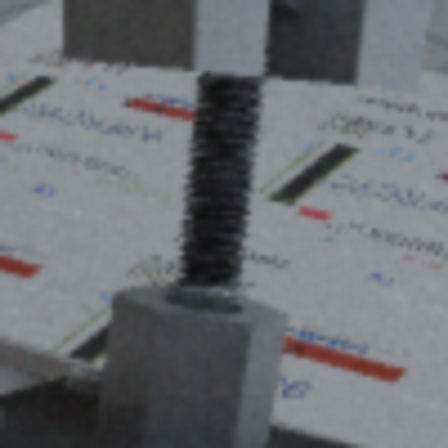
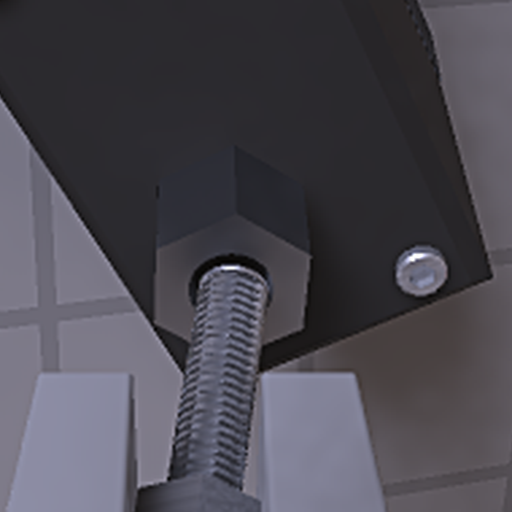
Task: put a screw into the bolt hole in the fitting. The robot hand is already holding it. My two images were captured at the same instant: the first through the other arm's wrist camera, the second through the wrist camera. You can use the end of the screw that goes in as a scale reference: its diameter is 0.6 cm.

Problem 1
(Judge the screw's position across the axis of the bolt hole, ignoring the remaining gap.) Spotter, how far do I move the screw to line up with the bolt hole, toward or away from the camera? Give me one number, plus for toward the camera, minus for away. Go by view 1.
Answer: -0.8 mm
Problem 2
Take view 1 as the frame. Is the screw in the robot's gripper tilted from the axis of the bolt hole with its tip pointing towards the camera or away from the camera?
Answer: towards
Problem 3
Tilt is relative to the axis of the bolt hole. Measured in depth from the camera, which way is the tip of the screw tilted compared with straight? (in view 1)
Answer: Toward the camera
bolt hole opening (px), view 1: [202, 303]
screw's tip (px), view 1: [207, 295]
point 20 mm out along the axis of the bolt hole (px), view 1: [241, 54]
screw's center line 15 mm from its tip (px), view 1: [227, 110]
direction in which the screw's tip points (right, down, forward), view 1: [-0.11, 0.99, 0.12]
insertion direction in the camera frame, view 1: [-0.14, 0.92, 0.37]
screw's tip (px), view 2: [234, 287]
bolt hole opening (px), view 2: [231, 290]
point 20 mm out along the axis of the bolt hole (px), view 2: [235, 441]
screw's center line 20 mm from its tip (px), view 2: [205, 481]
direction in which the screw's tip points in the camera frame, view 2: [0.12, -0.82, 0.56]
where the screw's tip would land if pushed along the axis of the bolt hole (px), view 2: [234, 282]
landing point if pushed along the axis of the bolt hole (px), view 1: [205, 305]
